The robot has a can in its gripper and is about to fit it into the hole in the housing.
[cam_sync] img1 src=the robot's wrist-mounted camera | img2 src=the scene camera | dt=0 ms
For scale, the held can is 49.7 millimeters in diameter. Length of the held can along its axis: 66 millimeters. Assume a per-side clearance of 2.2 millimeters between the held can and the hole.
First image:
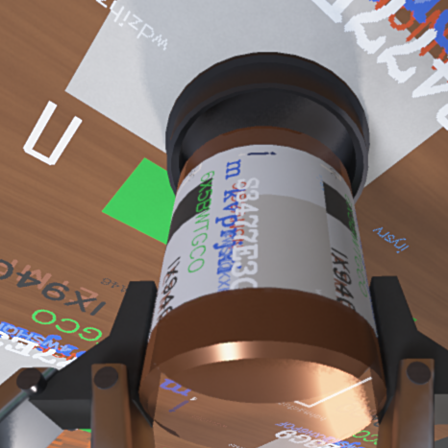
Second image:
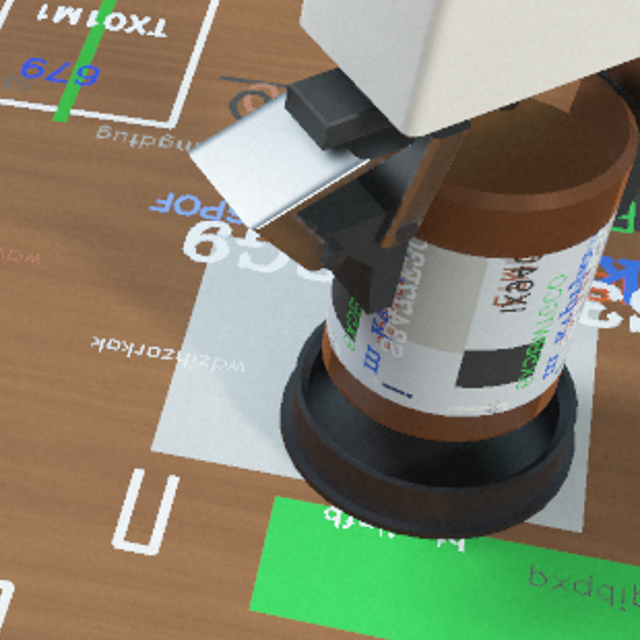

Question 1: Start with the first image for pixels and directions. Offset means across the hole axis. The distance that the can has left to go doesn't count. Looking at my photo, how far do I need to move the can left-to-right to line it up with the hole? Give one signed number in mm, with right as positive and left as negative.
+0.9 mm
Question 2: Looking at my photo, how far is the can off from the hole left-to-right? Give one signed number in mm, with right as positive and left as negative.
-0.9 mm
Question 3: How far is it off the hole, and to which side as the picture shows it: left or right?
0.9 mm to the left
